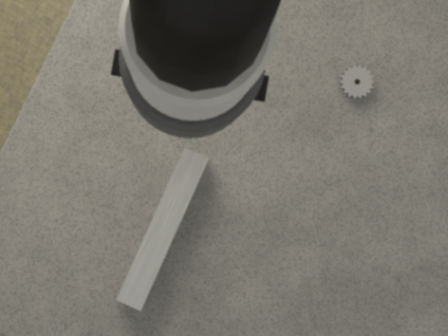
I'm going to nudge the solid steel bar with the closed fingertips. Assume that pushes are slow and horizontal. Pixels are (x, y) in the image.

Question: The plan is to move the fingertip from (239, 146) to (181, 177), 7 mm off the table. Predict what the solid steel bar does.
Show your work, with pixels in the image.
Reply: In the image, it goes mostly left.
The center of mass is at (162, 228).
The push's line passes above the center of mass.
Pushing left, above the center of mass, turns it counterclockwise.
Answer: It slides, and turns counterclockwise by about 15° (seen from above).
